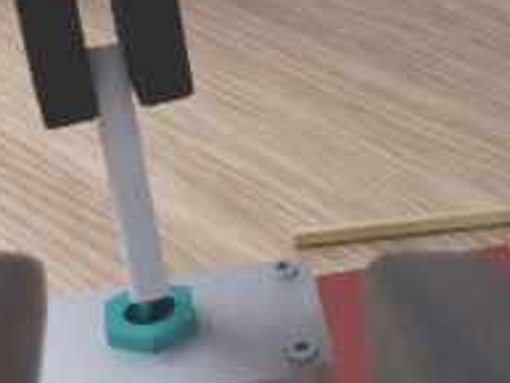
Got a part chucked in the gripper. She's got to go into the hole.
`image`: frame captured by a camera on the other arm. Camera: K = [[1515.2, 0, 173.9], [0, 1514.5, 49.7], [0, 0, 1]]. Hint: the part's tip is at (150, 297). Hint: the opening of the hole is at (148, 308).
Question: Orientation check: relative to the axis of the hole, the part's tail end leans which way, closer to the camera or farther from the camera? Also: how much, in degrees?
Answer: Farther, 24 deg
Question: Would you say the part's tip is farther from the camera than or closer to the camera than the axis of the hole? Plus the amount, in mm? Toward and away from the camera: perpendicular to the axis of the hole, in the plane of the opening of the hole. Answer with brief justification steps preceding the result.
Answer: Tip at (150, 297), hole at (148, 308)
Gap along the axis ≈ 1.7 mm
Pushed straight in, it lands at (151, 304)
Its miss has a component of 3.4 px farther from the camera
Scale that way ≈ 2.92 px/mm
Offset = 3.4 / 2.92 = 1.2 mm
Final answer: Farther, 1.2 mm
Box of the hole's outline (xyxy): [124, 294, 173, 323]
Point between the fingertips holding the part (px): (112, 95)
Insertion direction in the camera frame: [0.16, 0.90, 0.41]
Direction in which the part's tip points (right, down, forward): [0.18, 0.98, 0.00]
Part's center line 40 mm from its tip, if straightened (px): (113, 113)
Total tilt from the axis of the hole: 24 deg
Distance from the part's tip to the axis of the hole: 1.4 mm
